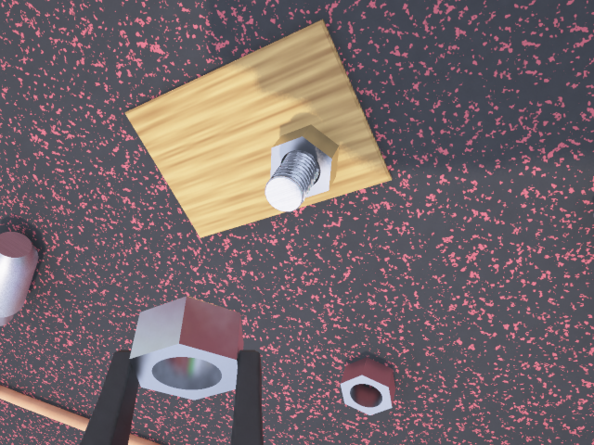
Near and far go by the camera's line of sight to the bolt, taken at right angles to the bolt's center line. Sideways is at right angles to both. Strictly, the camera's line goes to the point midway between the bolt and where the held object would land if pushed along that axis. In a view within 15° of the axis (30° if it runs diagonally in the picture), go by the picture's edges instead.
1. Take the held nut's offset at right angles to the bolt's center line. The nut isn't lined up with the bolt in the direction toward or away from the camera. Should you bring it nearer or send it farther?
Farther
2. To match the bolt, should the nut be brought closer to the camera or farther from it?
Farther
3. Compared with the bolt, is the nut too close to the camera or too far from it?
Too close
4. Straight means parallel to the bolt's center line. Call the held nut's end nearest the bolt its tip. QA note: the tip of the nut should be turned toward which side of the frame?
Right
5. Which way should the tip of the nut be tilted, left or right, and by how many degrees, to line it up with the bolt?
Right, 22 degrees
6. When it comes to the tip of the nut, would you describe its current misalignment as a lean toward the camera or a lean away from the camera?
Toward
